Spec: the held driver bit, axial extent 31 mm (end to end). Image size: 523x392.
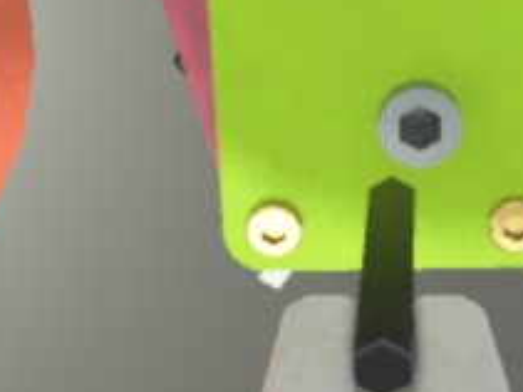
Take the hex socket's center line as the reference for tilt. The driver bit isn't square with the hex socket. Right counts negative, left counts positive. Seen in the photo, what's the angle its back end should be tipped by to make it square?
-2°
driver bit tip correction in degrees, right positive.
-2
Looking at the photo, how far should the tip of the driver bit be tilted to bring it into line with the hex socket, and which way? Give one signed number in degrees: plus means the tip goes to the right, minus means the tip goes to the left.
-2°
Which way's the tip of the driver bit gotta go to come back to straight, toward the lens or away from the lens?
Toward
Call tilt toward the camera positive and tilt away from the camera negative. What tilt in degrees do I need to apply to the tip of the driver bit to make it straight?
+3°
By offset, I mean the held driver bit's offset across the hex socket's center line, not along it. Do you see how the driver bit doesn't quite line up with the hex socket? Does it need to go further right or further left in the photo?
It needs to go further right.
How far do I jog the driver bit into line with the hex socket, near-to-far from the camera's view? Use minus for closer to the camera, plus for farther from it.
+4.0 mm
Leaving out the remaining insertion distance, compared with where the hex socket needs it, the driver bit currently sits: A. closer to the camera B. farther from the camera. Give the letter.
A
